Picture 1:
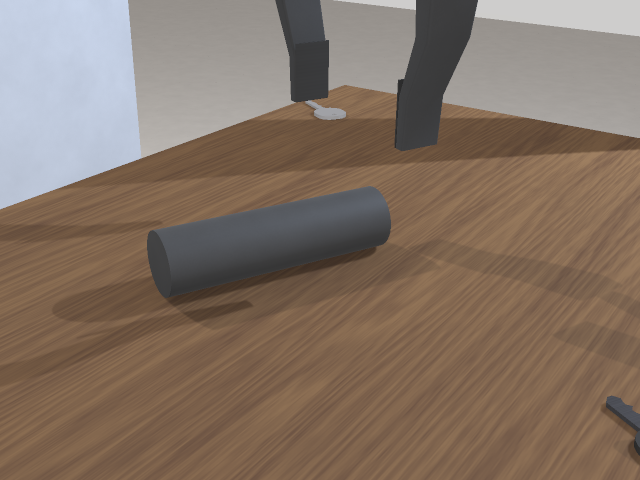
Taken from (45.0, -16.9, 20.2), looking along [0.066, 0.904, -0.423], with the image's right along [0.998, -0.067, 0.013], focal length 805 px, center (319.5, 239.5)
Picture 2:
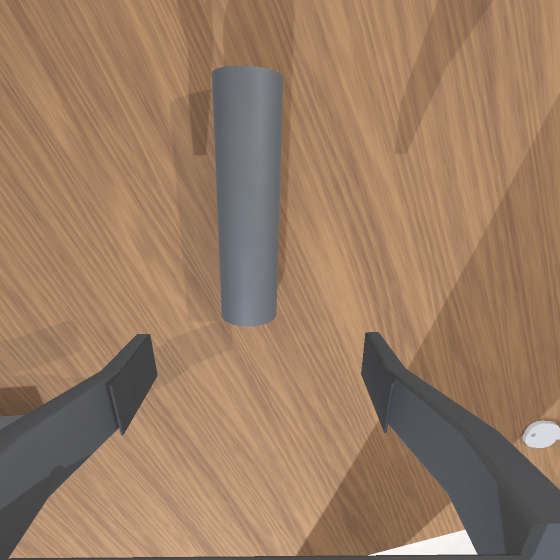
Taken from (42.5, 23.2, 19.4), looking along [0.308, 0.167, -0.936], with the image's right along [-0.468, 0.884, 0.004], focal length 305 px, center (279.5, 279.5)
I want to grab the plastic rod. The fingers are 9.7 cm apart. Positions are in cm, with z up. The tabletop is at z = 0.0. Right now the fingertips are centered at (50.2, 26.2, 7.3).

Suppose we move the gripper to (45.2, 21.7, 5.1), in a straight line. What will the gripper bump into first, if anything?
Nothing

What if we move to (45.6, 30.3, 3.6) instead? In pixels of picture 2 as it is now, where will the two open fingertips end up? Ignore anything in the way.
(277, 282) and (452, 281)

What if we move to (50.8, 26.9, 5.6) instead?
(175, 350) and (360, 348)

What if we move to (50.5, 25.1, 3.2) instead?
(160, 311) and (325, 310)

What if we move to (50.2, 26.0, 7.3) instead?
(149, 353) and (359, 351)

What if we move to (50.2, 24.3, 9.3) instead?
(88, 365) and (335, 363)

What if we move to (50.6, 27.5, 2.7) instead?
(200, 325) and (357, 323)
